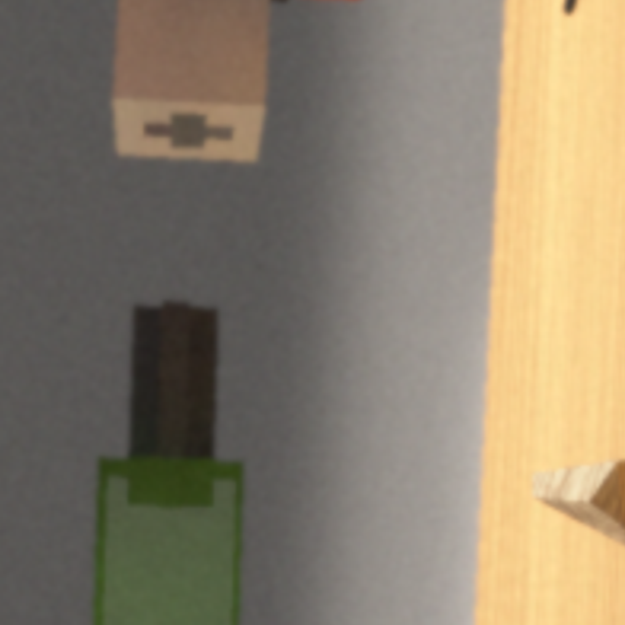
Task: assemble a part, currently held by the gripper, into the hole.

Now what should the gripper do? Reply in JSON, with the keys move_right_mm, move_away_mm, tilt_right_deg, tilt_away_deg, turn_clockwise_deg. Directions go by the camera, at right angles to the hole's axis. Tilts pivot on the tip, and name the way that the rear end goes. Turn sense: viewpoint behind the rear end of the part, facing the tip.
{"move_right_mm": 0.3, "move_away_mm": 6.7, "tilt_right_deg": -1, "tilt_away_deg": -5, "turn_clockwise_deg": 0}

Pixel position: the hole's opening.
x=187, y=131

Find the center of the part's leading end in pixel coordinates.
x=175, y=308

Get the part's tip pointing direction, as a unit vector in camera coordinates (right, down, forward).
[0.03, -1.00, 0.02]

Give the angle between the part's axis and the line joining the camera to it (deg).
79

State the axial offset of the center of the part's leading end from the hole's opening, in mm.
18.1

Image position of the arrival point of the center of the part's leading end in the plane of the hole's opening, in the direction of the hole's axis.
x=186, y=101

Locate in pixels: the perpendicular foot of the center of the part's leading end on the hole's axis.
x=177, y=329
